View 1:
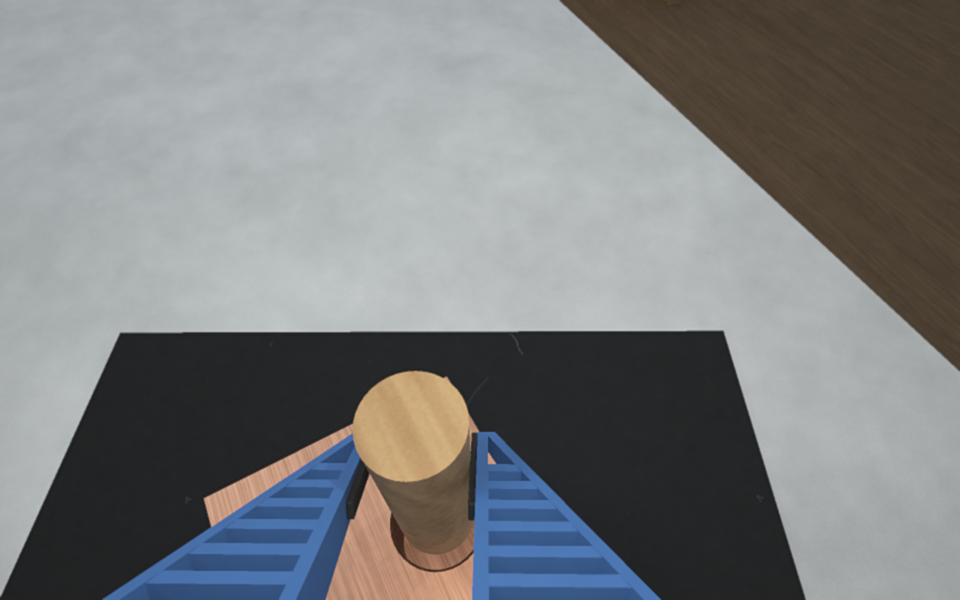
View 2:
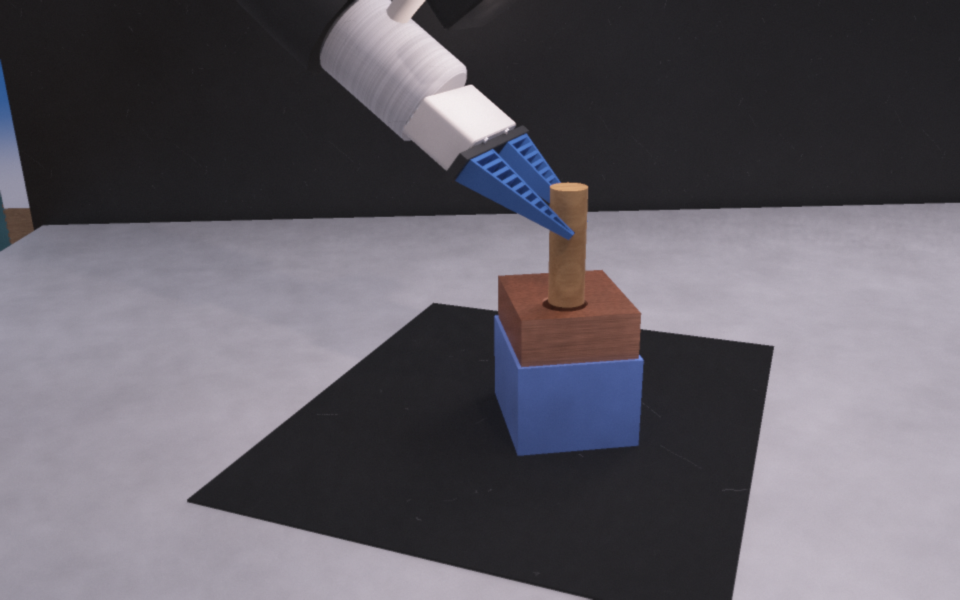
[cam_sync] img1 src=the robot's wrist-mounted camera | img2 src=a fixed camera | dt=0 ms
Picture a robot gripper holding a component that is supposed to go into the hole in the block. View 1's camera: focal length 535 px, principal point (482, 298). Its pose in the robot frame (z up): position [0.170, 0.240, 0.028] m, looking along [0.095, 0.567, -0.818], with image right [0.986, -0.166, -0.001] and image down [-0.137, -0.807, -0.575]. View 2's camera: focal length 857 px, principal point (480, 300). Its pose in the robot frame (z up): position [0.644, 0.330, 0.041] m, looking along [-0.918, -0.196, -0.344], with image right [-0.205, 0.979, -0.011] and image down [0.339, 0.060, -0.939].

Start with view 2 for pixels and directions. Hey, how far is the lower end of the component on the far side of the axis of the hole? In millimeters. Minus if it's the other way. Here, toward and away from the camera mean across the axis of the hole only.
0

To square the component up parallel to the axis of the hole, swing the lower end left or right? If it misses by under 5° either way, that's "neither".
neither

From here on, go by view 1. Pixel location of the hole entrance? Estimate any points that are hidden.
(437, 519)

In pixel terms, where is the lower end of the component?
(437, 514)

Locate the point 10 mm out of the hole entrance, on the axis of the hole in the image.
(435, 510)

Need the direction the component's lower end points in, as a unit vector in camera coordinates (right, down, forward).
[0.00, 0.58, 0.82]

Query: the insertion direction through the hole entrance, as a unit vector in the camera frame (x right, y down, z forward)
[0.00, 0.57, 0.82]

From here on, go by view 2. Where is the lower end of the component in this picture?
(566, 301)

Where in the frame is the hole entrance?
(564, 303)

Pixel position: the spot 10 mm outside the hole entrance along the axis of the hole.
(564, 287)

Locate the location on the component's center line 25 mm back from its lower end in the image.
(567, 261)

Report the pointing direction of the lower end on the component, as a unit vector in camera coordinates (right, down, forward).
[0.01, 0.94, 0.35]

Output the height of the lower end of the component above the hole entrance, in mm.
1

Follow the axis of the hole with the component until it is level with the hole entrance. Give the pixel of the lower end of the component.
(566, 303)

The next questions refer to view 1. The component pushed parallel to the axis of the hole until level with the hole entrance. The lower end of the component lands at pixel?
(437, 515)
